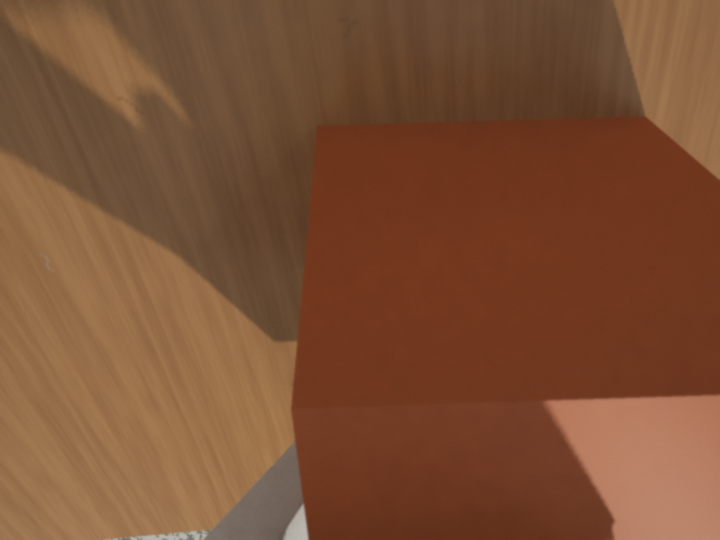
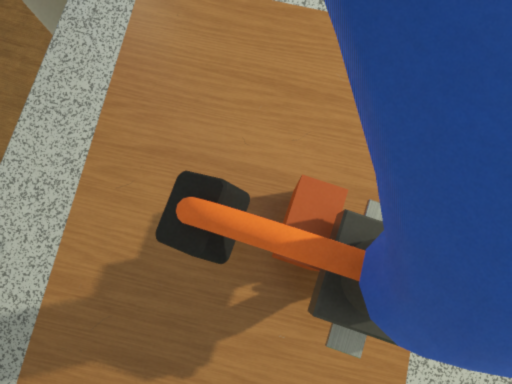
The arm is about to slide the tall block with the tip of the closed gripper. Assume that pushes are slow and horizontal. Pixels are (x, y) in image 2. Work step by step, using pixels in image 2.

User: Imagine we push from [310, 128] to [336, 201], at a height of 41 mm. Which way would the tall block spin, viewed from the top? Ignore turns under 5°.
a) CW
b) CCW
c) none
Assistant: Center of mass: [306, 226]
Looking along the push, its line passes 24 mm left of the center of mass.
Pushing on the left turns it clockwise.
Answer: a
